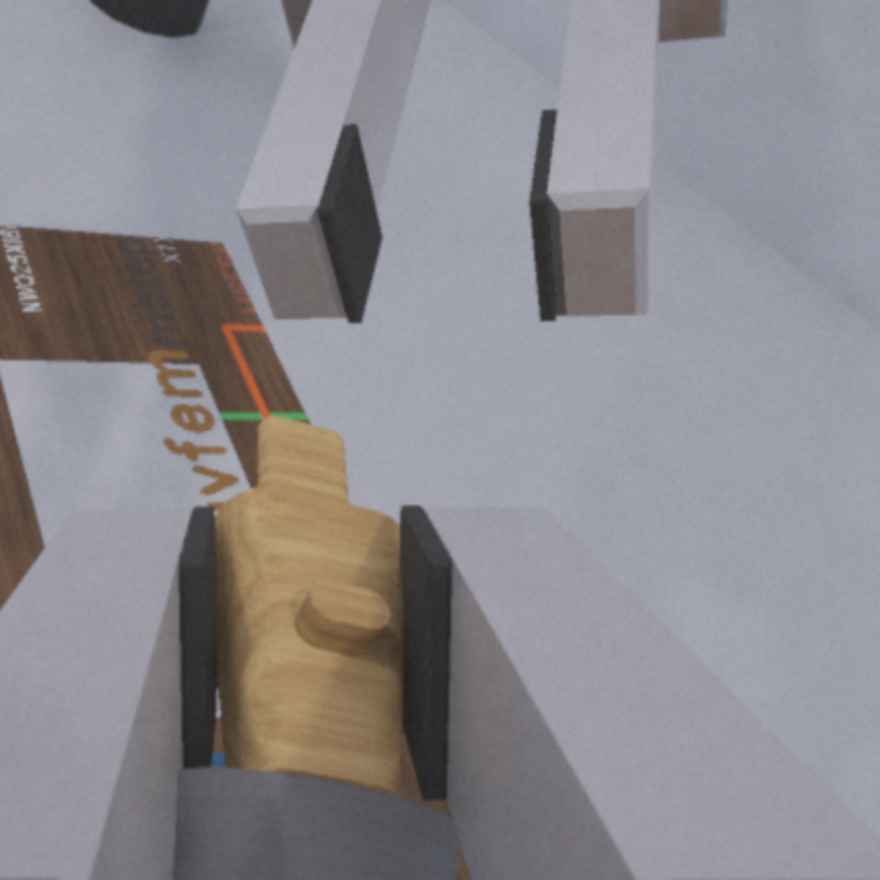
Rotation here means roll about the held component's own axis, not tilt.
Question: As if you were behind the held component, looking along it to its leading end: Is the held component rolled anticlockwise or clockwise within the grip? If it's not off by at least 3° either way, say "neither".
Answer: Clockwise
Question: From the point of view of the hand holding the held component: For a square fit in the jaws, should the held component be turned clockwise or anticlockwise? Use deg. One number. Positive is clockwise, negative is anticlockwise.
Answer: -20
